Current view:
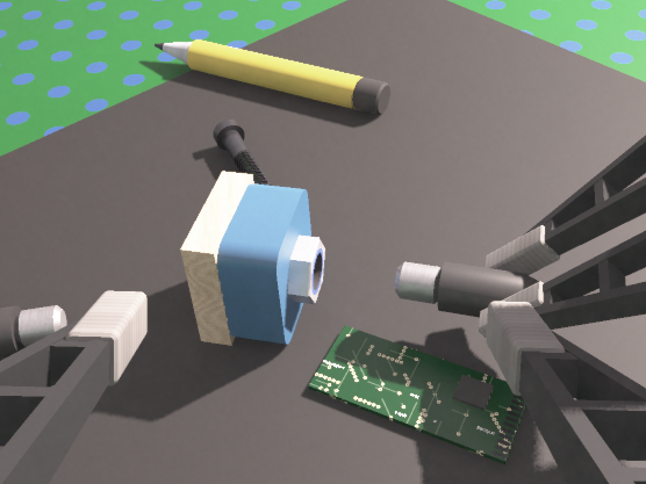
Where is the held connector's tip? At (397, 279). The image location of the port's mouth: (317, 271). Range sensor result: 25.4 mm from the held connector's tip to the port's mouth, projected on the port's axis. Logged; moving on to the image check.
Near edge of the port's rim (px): (313, 270)
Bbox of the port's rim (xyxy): [312, 252, 322, 290]
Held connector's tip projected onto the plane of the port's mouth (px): (318, 269)
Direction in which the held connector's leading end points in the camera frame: [-0.96, -0.11, 0.28]
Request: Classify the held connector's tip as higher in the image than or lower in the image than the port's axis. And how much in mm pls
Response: 0.7 mm higher
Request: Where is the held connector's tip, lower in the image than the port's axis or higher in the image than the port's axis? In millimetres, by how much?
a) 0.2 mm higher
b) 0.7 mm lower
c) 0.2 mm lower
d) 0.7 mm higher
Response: d
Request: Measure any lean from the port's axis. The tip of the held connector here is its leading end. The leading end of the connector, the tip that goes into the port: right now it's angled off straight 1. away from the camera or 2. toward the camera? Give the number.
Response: 1
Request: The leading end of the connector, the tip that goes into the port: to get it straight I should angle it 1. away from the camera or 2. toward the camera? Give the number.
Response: 2
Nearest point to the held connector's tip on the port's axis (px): (397, 281)
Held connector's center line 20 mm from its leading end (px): (461, 289)
